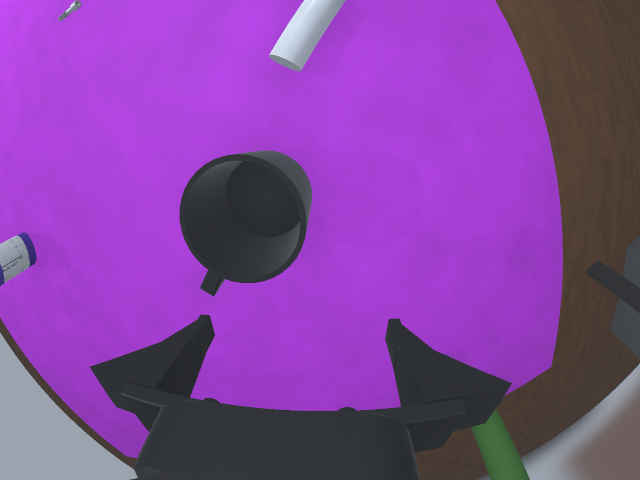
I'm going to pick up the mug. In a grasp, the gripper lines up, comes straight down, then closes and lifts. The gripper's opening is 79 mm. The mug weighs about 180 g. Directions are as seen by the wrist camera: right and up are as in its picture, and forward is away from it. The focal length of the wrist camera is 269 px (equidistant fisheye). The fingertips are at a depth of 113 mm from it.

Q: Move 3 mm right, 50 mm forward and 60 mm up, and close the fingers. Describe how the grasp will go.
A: It's held firmly, and lifts cleanly.

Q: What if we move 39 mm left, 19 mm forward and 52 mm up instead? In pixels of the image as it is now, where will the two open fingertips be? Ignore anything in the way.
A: [162, 218] and [301, 215]

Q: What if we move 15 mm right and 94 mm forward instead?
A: [276, 290] and [377, 290]

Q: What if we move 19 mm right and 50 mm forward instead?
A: [271, 302] and [396, 302]

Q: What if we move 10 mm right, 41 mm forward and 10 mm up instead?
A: [254, 289] and [387, 289]

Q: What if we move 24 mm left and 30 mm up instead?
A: [165, 259] and [333, 262]

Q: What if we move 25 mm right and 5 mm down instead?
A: [265, 339] and [436, 335]

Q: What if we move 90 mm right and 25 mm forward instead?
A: [395, 312] and [509, 302]

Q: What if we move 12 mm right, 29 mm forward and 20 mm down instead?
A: [255, 344] and [393, 344]
